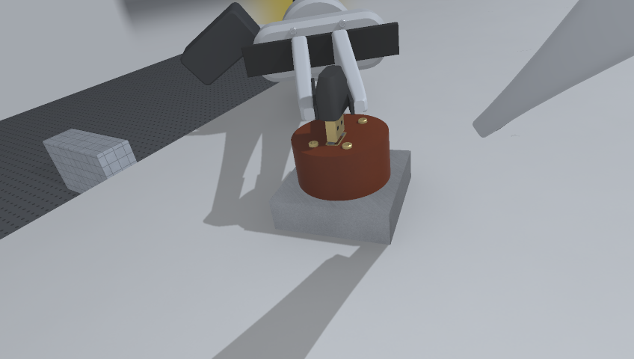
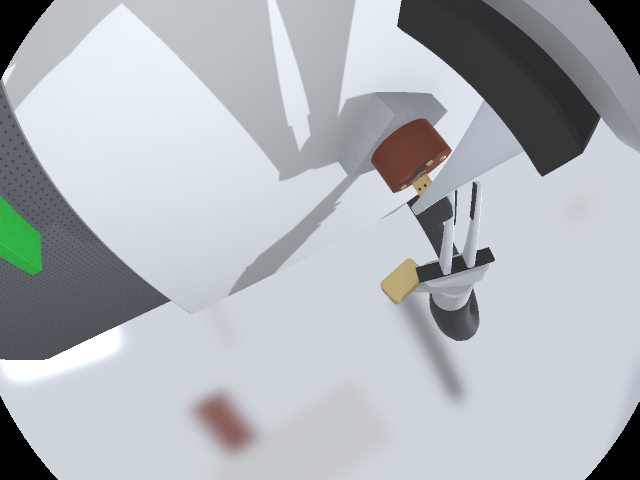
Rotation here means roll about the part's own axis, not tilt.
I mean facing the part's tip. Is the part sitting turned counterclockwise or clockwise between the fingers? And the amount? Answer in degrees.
24° counterclockwise
